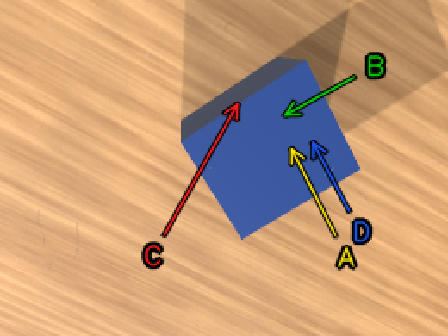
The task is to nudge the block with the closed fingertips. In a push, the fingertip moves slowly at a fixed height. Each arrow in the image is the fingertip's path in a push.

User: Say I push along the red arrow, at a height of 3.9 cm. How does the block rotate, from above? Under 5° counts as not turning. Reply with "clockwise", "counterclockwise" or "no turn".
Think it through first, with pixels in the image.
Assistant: The push goes from [164, 235] to [237, 104].
In the image, it goes mostly up.
The center of mass is at [260, 142]. Projected to the push's height, it's at [264, 147].
The push's line passes left of the center of mass.
Pushing up, left of the center of mass, turns it clockwise.
Answer: clockwise
